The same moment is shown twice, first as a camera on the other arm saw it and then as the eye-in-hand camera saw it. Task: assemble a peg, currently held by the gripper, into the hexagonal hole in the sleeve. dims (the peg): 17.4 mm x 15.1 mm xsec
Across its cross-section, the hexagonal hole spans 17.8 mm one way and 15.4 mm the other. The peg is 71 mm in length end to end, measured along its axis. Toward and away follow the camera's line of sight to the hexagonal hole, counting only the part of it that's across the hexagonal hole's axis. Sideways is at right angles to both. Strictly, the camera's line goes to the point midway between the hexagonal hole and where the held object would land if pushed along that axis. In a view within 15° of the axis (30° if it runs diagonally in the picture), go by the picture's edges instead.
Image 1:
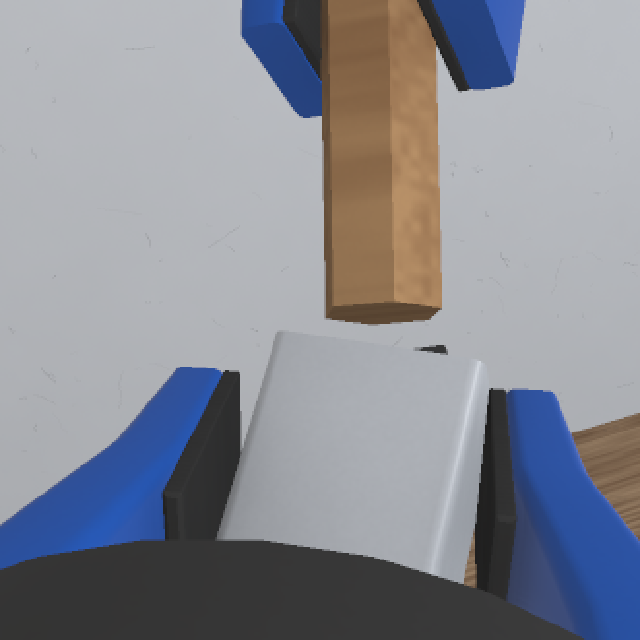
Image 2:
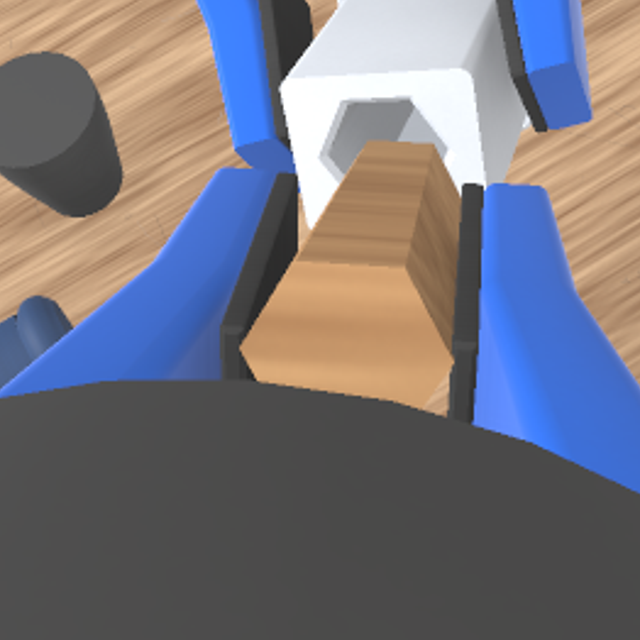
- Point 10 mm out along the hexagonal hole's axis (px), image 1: (408, 317)
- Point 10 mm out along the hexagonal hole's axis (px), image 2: (368, 188)
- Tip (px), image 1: (382, 313)
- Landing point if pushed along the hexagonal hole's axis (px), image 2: (414, 162)
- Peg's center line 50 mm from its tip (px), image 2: (367, 290)
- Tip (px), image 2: (398, 198)
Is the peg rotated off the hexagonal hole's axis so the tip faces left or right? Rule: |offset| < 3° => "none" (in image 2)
none
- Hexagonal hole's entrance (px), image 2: (385, 155)
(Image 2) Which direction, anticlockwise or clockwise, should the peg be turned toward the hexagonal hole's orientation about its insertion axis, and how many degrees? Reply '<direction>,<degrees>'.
anticlockwise,9
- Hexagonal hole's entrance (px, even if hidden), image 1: (391, 383)
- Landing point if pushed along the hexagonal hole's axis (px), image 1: (364, 382)
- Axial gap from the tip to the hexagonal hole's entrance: 11 mm
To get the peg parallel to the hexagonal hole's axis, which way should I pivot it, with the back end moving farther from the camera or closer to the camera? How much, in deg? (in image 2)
Farther, 20°
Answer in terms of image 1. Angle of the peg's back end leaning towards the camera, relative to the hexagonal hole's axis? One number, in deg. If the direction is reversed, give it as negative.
14
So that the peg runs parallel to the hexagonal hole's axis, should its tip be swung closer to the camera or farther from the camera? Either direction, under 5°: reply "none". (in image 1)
Closer
